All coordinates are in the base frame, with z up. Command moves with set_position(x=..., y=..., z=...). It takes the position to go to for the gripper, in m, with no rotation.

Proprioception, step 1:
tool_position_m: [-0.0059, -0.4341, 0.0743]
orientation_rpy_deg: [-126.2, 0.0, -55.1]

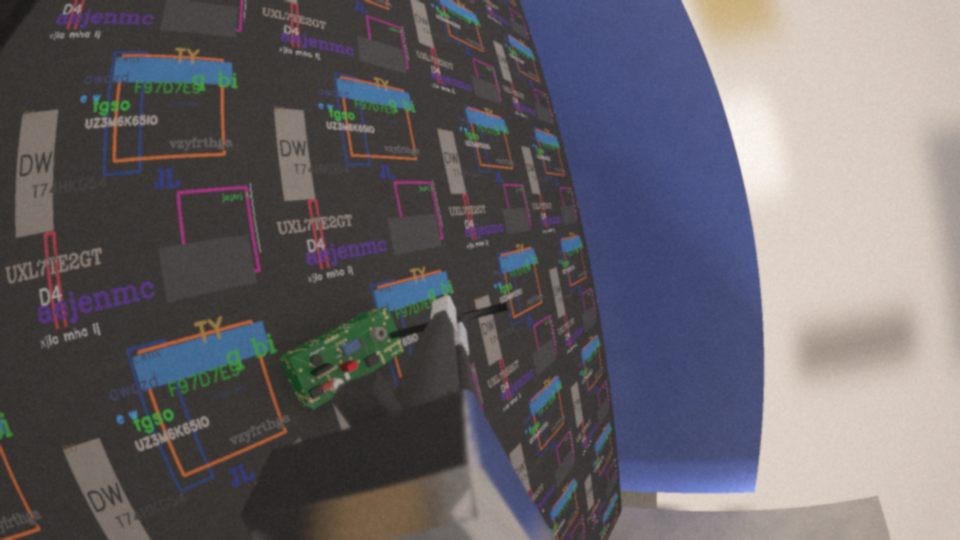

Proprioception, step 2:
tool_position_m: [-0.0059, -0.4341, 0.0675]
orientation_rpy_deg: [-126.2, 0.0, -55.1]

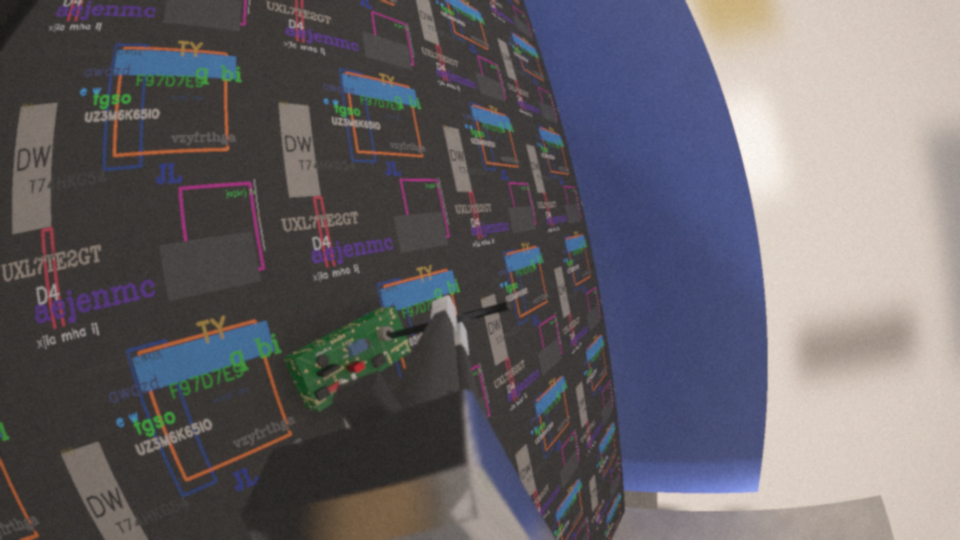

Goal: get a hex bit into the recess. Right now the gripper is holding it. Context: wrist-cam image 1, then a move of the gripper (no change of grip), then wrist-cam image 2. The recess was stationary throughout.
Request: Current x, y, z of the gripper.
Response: [-0.0059, -0.4341, 0.0675]
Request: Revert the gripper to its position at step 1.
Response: set_position(x=-0.0059, y=-0.4341, z=0.0743)
